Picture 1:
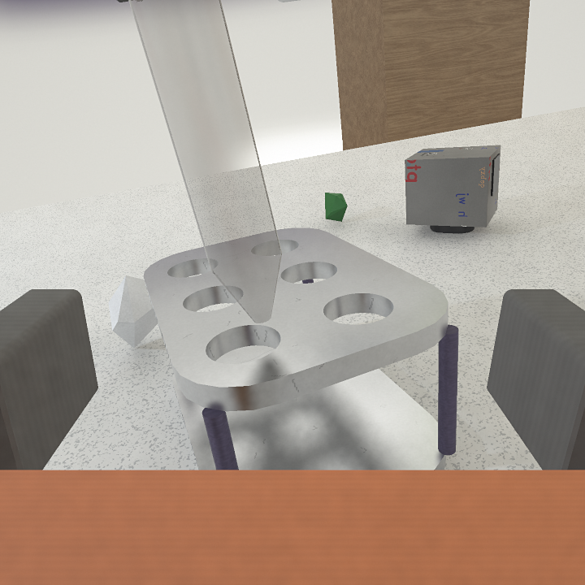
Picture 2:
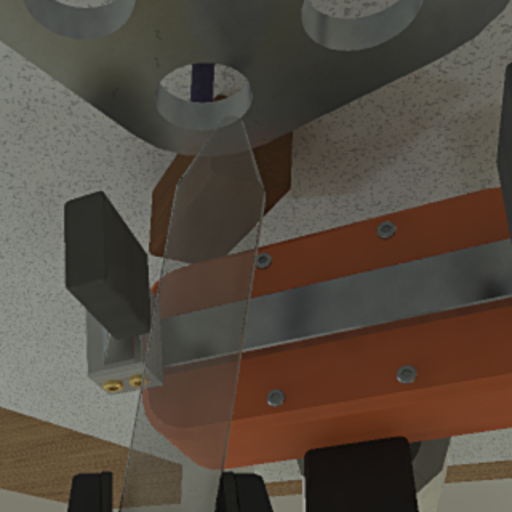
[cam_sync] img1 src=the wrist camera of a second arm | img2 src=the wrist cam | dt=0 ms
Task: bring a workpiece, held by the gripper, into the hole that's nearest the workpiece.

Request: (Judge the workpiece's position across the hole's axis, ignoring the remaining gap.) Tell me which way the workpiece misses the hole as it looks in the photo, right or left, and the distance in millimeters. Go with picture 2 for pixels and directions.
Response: Right, 5.7 millimeters
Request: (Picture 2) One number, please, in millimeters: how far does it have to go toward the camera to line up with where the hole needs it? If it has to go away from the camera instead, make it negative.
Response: -1.1 mm
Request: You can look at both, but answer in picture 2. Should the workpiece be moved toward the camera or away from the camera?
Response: away from the camera
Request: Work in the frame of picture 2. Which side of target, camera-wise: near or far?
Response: Near.
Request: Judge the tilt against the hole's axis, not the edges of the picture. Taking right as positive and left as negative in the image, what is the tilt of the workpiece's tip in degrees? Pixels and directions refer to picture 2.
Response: 6°
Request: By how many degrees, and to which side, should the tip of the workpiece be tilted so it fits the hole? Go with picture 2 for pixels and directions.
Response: 6° to the left
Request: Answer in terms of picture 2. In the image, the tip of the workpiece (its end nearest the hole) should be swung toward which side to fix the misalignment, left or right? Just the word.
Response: left
